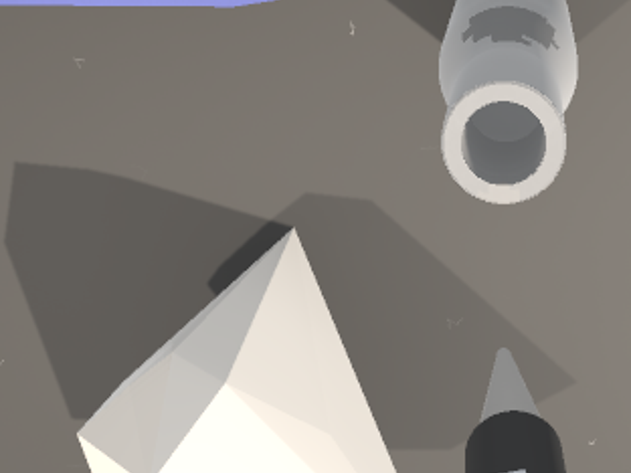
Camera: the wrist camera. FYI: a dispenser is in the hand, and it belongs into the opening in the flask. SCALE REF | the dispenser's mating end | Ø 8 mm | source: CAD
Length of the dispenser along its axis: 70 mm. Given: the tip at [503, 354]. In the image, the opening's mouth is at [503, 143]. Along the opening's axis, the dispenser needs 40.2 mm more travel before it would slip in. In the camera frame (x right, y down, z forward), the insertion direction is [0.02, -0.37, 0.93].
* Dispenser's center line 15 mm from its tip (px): [508, 403]
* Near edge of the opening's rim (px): [505, 101]
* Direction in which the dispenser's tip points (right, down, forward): [-0.03, -0.37, 0.93]
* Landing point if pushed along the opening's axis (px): [507, 253]
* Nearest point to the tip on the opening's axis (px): [498, 223]

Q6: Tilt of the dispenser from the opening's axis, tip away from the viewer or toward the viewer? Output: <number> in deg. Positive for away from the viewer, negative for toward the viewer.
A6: 0

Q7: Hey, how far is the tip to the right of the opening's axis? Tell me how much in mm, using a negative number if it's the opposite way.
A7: 1

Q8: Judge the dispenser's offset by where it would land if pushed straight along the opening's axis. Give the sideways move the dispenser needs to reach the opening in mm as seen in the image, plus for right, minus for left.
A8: -1 mm

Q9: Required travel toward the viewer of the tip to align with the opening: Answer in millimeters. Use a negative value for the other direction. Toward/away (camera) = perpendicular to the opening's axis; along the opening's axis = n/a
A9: 16

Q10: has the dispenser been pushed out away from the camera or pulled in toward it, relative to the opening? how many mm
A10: pushed out away from the camera, 16 mm
